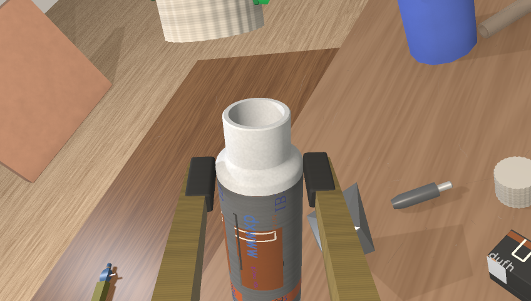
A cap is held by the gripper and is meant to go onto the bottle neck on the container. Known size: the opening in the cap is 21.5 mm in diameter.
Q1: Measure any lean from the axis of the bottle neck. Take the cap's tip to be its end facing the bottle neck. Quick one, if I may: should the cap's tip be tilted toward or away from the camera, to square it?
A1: Away

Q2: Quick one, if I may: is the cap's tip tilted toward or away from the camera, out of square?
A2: Toward

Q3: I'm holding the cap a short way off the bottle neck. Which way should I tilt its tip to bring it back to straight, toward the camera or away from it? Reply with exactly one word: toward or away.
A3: away

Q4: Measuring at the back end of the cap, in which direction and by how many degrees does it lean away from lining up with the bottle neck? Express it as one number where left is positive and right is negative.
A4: +5°

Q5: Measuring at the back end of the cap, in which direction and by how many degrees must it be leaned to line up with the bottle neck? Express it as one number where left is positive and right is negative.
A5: -5°

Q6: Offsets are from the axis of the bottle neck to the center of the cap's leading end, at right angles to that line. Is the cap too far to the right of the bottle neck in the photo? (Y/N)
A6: N

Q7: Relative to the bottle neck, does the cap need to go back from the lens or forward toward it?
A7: Forward toward the lens, 1.4 mm.

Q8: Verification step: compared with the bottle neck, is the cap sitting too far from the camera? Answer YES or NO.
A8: YES
